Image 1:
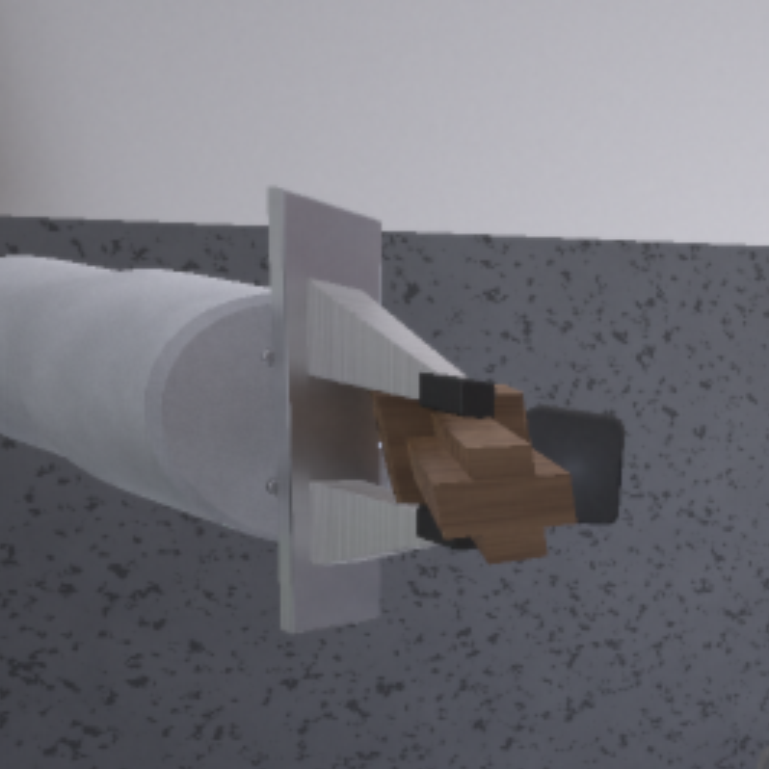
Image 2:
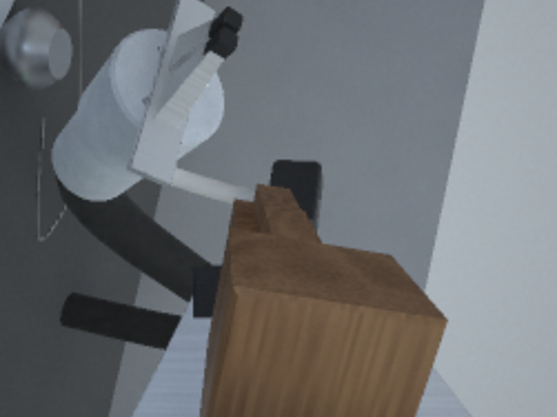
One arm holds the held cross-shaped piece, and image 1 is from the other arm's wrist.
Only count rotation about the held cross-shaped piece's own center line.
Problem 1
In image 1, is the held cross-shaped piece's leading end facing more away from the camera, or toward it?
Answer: toward
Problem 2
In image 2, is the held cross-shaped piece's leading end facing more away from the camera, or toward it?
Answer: away
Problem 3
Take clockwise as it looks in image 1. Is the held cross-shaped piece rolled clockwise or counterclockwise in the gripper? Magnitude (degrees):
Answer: counterclockwise, 10°
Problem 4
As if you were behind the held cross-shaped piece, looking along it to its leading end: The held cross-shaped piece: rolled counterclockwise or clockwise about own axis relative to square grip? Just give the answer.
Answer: clockwise
